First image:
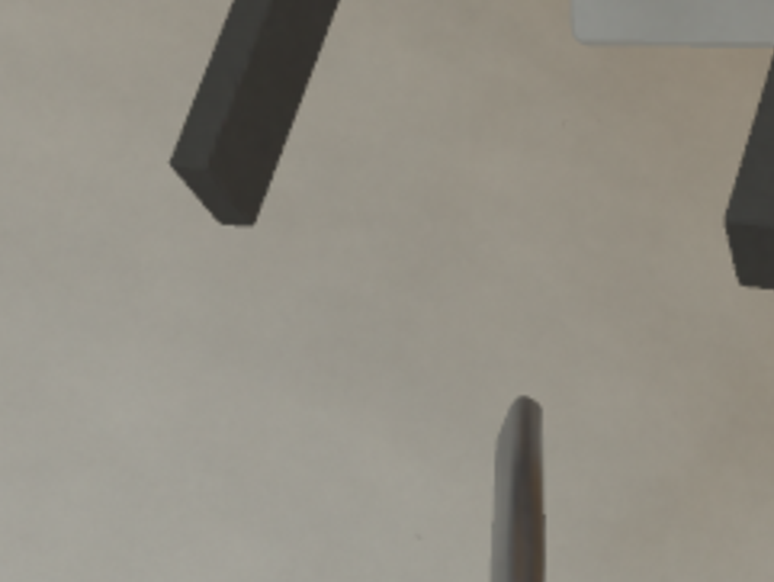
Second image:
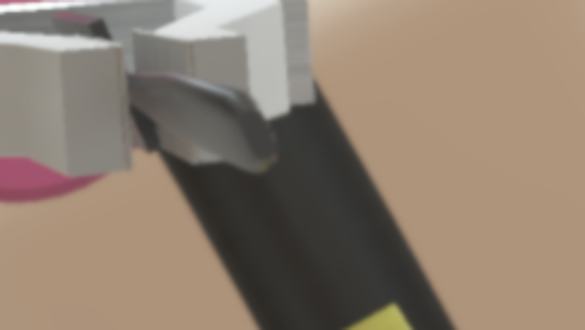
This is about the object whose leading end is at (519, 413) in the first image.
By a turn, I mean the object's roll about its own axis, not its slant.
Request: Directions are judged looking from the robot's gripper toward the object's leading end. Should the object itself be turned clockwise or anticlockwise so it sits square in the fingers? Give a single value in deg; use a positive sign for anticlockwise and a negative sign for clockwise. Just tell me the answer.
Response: 21
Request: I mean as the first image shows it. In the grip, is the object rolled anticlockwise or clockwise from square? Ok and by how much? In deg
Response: clockwise, 21 deg
